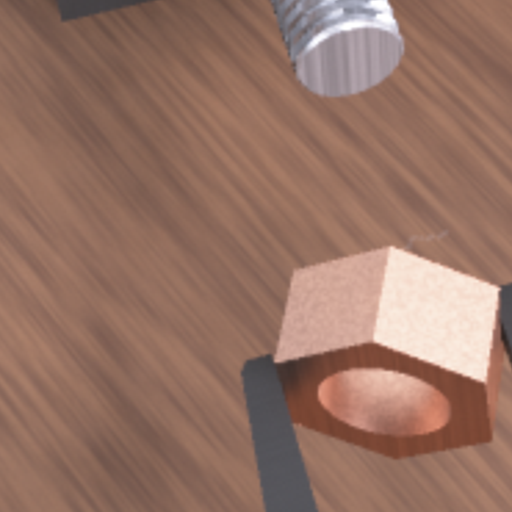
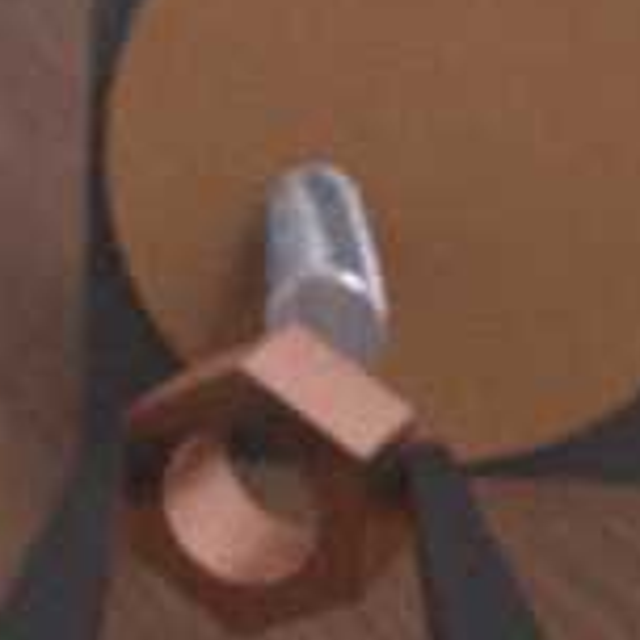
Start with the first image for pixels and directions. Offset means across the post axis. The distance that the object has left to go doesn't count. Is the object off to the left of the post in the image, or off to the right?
It's off to the left.
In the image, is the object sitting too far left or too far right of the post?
Left
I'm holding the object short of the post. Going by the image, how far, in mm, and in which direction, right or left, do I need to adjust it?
4.3 mm, right
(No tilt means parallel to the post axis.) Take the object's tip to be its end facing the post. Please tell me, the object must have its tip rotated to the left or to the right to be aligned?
To the left.
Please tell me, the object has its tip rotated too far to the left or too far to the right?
Too far to the right.
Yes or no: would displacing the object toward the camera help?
No
